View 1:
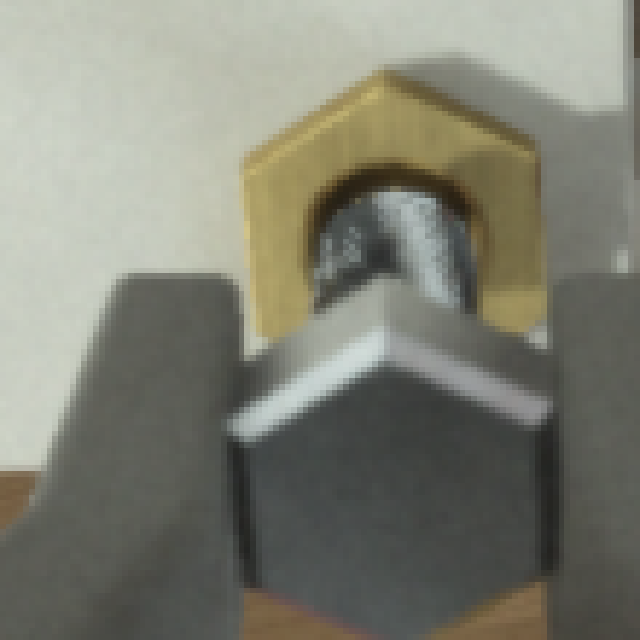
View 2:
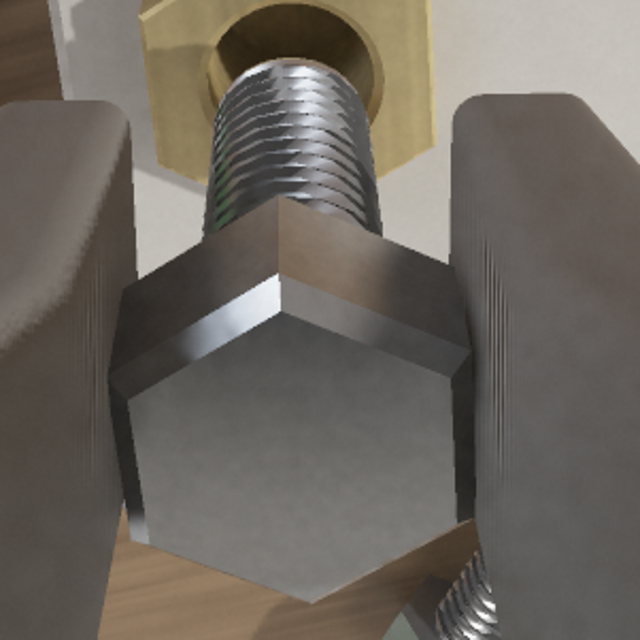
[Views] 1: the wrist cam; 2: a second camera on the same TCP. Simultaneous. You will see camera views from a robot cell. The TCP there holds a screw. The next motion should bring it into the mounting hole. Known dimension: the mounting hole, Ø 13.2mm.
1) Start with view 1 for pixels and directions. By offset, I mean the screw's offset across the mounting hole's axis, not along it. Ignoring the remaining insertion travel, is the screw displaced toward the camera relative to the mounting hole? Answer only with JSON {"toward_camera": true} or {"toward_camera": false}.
{"toward_camera": true}
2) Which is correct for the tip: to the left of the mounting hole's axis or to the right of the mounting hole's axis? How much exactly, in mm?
0.0 mm
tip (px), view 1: [395, 262]
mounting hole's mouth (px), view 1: [395, 249]
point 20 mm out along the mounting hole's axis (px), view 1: [394, 355]
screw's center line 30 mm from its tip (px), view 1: [395, 442]
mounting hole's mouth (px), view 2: [291, 84]
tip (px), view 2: [291, 125]
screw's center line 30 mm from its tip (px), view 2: [294, 365]
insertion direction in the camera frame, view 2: [-0.01, -0.41, 0.91]
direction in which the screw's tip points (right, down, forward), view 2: [-0.01, -0.41, 0.91]
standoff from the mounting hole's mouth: 5.2 mm
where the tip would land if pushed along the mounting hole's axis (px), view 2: [290, 95]
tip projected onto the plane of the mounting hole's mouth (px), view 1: [395, 237]
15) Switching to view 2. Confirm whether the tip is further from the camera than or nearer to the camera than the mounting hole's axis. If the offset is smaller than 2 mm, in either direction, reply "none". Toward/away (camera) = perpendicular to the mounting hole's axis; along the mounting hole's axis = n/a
none
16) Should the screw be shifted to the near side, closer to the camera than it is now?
Yes
